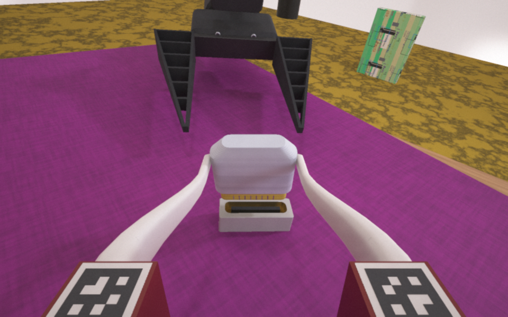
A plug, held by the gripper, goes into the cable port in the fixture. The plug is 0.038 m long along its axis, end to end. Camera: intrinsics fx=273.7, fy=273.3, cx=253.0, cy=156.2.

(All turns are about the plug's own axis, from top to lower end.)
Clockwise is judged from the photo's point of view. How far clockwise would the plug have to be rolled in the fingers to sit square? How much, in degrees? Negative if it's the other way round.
0

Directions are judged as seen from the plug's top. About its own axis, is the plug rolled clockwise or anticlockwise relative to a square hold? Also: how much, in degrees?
0 degrees

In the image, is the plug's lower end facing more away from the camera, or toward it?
away
